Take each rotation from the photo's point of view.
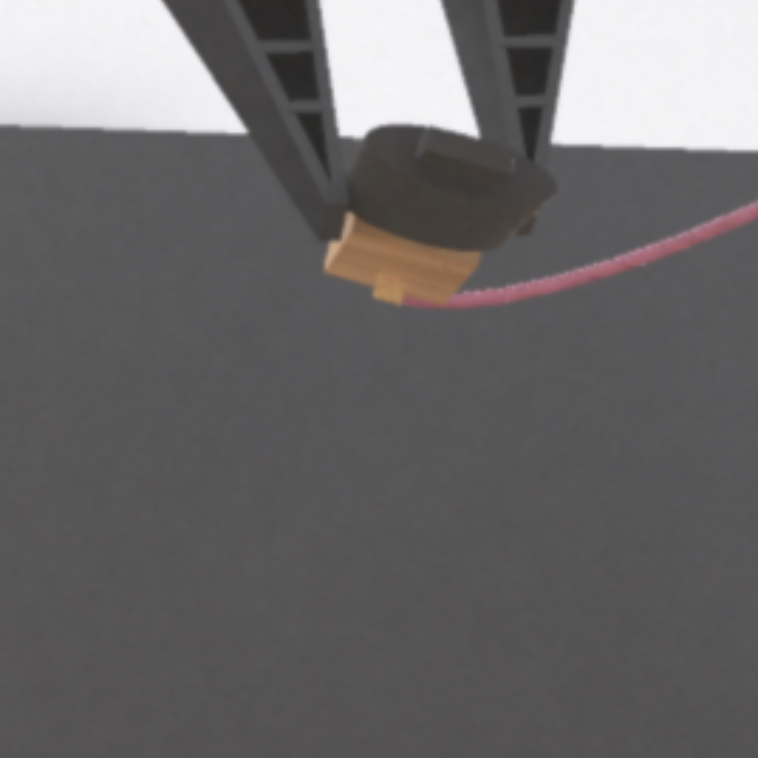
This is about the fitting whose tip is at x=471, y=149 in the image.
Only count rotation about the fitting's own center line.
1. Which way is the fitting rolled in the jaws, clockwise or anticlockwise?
clockwise
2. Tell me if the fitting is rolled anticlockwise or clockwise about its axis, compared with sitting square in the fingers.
clockwise
